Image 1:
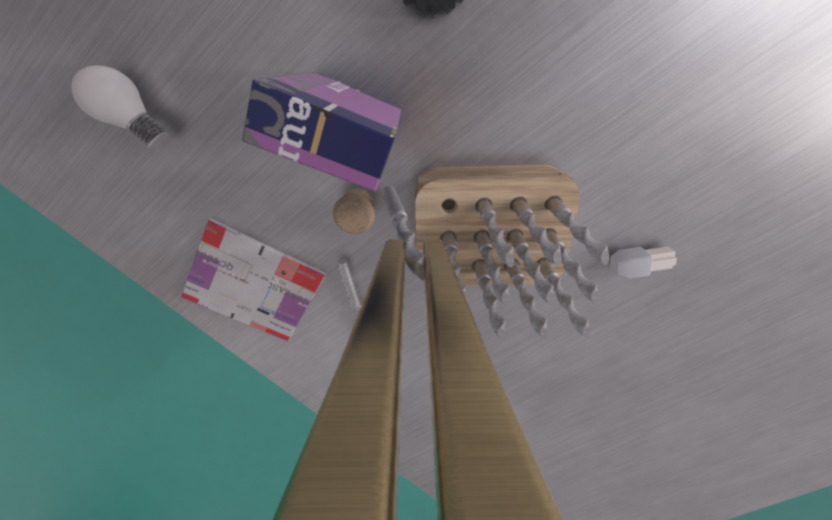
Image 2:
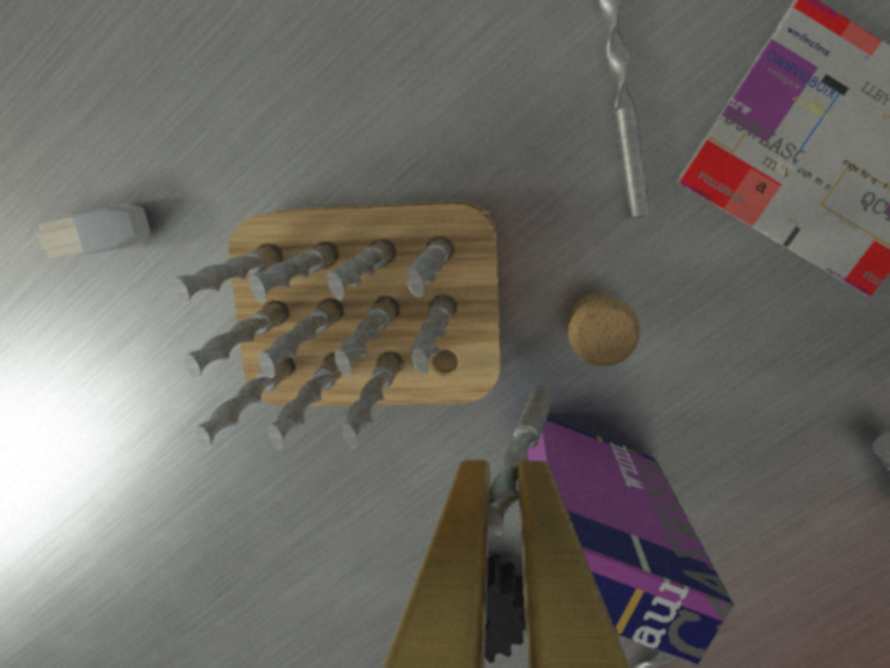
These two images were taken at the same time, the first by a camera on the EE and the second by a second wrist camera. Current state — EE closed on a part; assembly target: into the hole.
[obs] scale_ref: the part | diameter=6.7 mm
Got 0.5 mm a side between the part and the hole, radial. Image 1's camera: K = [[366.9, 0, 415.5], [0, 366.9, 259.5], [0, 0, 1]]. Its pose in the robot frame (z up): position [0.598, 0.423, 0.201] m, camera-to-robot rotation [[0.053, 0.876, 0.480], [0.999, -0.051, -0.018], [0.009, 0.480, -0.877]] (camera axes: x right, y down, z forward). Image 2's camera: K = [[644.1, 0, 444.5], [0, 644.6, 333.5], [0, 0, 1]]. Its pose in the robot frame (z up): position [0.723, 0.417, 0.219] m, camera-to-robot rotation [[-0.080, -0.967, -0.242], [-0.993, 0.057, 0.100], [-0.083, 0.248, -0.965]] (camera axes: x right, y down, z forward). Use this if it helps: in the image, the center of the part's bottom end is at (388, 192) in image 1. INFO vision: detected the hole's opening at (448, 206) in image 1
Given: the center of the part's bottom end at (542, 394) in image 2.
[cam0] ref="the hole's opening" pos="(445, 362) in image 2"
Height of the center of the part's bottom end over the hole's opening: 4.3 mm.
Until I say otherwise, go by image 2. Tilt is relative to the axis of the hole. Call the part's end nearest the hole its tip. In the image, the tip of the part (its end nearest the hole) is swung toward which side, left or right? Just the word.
right
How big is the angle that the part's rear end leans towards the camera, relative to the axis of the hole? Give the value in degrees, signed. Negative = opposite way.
0
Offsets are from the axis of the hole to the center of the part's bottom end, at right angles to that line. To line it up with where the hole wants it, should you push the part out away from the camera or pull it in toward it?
Pull in
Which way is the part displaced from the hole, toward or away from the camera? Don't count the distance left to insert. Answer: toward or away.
away
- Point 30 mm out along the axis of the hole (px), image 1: (454, 230)
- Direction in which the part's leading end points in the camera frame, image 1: [-0.19, -0.48, 0.86]
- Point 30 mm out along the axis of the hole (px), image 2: (436, 394)
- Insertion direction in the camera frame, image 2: [0.08, -0.25, 0.97]
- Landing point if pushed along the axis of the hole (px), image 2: (541, 390)
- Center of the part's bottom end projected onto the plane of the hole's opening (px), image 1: (389, 189)
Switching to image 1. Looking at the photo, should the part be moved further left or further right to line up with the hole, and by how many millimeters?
Further right, 30 mm
